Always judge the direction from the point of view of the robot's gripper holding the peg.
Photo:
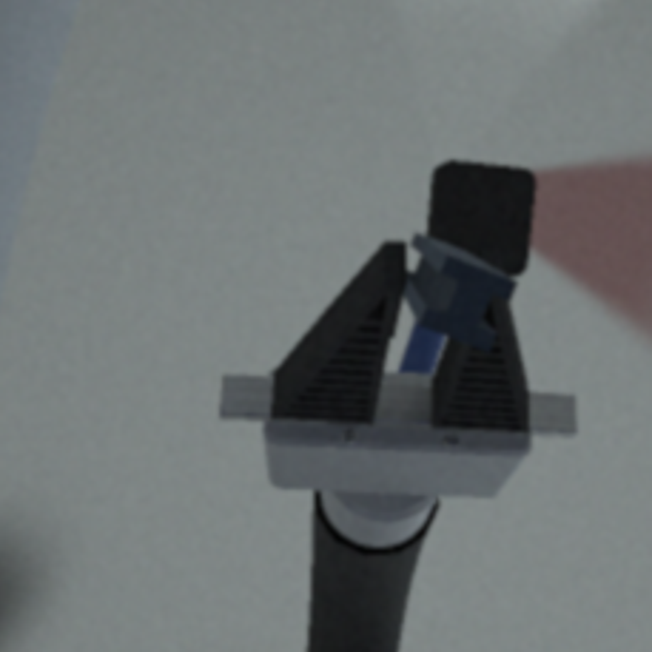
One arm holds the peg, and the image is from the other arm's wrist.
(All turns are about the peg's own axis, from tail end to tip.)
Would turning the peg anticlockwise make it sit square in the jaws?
No
